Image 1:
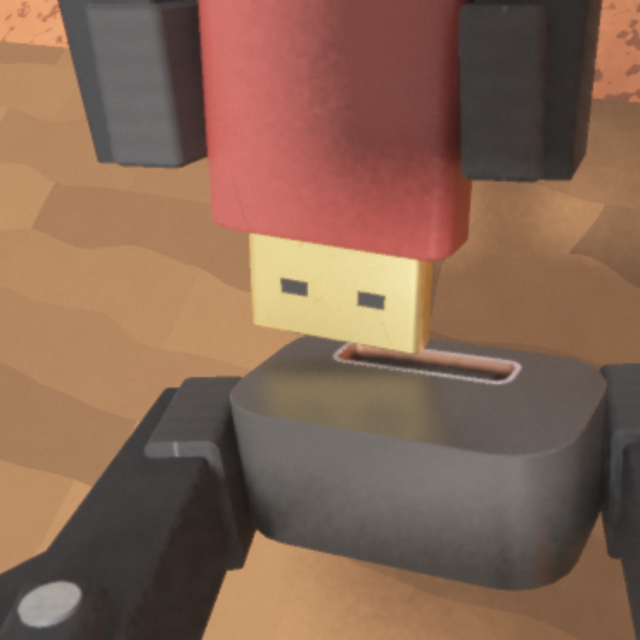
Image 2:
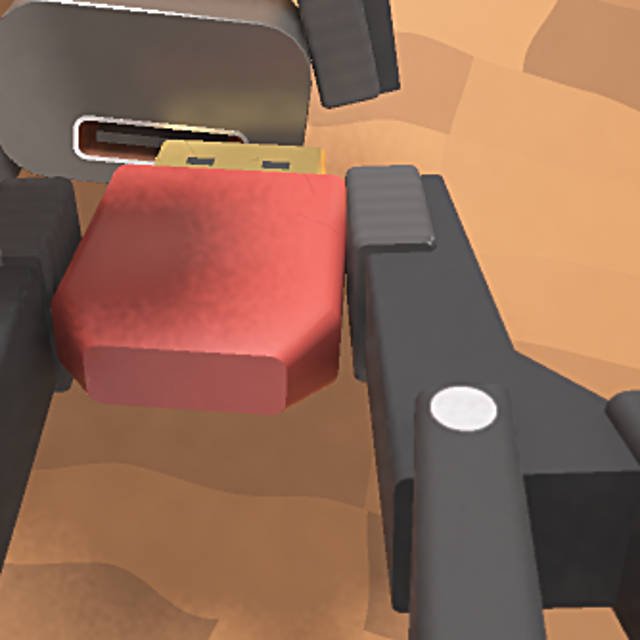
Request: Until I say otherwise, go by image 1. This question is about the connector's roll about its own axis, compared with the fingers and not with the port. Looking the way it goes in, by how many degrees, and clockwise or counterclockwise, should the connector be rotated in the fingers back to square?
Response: It should be rotated 3° counterclockwise back to square.
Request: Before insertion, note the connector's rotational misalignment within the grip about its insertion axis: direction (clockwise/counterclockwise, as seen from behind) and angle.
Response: Clockwise, 3°
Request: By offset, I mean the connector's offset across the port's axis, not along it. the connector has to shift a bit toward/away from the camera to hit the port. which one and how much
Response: toward, 4.7 mm
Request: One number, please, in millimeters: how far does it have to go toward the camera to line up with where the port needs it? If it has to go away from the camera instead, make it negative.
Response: +4.7 mm
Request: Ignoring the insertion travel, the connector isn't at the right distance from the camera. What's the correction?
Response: Bring it closer to the camera.
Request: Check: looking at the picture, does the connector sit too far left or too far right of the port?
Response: Too far left
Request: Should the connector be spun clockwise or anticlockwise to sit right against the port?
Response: clockwise
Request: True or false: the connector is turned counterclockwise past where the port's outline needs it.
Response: True
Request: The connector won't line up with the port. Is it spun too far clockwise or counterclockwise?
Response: It's spun 6° too far counterclockwise.
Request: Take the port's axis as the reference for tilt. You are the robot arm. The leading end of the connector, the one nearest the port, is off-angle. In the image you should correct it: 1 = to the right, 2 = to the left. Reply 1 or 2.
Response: 1
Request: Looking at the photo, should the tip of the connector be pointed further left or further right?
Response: It should be pointed further right.
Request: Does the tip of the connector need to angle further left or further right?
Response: Further right
